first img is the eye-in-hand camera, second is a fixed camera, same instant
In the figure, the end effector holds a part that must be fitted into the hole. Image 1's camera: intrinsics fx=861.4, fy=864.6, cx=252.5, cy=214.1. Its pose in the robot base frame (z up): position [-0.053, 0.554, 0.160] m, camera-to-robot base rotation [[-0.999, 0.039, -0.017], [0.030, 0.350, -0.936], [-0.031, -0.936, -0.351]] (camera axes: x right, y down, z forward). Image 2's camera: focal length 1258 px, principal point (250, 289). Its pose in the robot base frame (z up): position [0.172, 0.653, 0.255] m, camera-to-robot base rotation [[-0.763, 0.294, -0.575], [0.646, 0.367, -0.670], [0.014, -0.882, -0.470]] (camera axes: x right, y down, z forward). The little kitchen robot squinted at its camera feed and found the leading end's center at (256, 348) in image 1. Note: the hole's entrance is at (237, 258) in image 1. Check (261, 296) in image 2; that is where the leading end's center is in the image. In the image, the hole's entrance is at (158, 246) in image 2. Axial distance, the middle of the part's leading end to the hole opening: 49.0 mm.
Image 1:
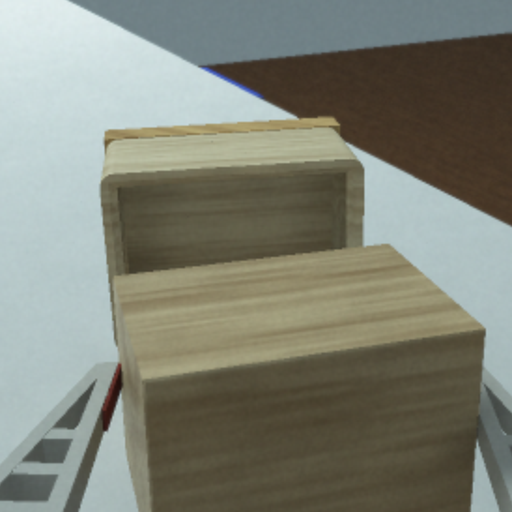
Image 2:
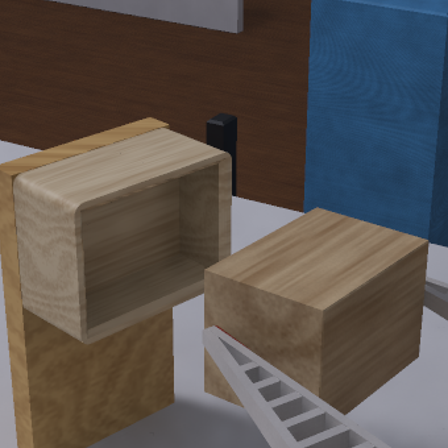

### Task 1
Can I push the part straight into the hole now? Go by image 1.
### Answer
No. Swing the part's tail end 9° left, pivoting on its leading end. Then slide it straight in.
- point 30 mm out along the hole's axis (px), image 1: (249, 309)
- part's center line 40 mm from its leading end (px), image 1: (319, 456)
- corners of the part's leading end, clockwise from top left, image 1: (114, 277), (386, 244), (379, 409), (127, 451)
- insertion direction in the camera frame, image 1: [-0.11, -0.35, 0.93]
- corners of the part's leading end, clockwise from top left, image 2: (204, 270), (315, 208), (310, 318), (204, 389)
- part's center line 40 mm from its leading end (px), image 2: (370, 334)
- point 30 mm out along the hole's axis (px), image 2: (220, 276)
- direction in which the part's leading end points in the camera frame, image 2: [-0.81, -0.28, 0.52]
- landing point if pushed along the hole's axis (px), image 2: (157, 246)
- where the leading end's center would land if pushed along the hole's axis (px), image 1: (235, 257)
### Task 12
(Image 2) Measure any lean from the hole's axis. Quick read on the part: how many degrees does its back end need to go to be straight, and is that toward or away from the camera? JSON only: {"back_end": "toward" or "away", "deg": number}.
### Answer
{"back_end": "toward", "deg": 7}
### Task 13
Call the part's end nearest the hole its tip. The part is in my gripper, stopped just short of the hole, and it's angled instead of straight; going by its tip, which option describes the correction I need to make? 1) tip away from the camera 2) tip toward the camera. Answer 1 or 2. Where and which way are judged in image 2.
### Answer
1
